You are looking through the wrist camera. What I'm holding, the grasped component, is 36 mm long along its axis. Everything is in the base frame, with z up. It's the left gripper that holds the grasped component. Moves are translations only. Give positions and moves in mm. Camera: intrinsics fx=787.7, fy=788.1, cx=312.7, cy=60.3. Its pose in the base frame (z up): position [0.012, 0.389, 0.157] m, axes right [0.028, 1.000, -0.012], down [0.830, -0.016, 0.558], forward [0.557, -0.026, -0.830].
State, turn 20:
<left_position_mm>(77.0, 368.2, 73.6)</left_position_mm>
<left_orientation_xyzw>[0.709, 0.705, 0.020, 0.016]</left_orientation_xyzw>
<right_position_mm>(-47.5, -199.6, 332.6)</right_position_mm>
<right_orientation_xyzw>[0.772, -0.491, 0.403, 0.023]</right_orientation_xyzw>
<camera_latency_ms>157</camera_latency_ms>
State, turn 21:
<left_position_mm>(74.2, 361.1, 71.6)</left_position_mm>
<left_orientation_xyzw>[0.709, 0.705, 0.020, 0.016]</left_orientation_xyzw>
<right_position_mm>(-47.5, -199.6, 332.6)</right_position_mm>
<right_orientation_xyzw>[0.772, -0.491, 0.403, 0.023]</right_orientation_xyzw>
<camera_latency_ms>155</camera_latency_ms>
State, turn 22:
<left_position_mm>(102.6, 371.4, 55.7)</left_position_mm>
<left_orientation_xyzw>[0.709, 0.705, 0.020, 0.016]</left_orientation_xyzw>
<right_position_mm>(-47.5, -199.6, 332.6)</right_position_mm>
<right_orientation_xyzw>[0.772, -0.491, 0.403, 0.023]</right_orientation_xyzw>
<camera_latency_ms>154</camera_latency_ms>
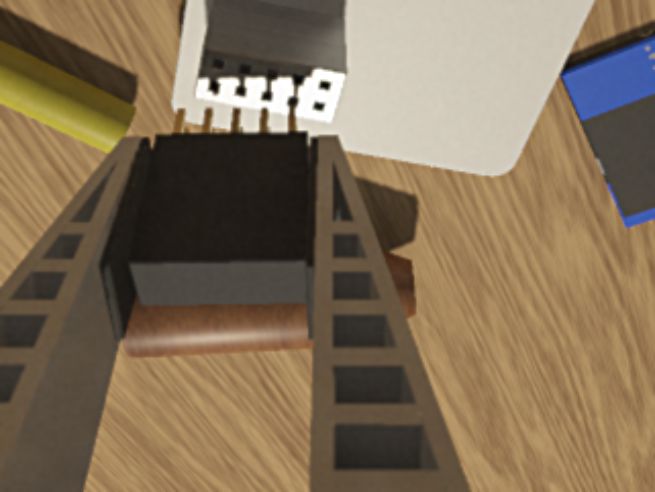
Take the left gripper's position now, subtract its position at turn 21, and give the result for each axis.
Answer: (28.4, 10.3, -15.9)
